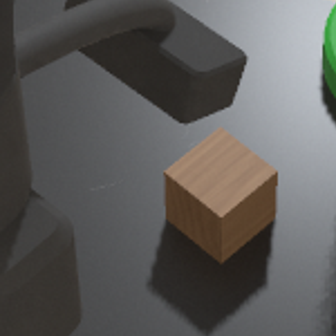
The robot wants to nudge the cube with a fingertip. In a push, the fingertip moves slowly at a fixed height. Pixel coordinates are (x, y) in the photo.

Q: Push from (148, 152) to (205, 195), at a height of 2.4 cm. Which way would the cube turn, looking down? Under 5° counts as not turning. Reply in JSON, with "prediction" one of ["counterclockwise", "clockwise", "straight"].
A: {"prediction": "counterclockwise"}
